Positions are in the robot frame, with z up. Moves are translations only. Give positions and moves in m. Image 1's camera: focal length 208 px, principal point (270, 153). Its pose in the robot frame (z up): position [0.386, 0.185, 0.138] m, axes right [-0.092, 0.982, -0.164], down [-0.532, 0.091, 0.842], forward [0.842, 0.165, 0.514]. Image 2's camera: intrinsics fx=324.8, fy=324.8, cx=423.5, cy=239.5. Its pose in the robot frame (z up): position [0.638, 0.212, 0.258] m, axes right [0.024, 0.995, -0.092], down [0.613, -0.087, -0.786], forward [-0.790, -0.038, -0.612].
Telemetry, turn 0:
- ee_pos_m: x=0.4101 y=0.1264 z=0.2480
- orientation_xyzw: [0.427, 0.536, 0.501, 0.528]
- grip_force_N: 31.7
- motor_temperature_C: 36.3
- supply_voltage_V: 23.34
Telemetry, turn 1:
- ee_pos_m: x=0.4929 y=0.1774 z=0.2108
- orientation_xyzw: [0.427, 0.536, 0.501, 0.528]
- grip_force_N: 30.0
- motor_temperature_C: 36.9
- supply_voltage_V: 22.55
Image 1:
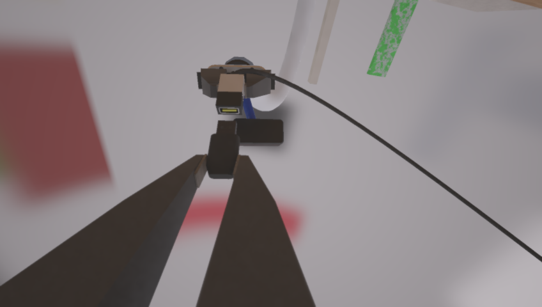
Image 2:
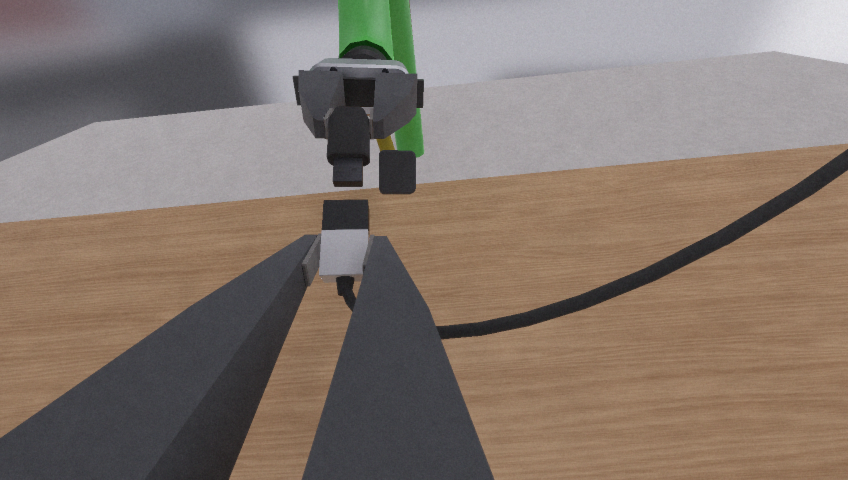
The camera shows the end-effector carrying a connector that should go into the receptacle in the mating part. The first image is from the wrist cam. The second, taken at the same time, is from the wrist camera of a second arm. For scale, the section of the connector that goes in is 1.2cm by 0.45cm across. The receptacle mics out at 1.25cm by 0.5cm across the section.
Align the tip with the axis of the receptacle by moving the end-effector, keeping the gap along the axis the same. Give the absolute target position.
x=0.4929 y=0.1775 z=0.2108

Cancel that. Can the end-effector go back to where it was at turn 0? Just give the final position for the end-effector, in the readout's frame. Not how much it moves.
x=0.4101 y=0.1264 z=0.2480

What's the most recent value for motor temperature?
36.9 C
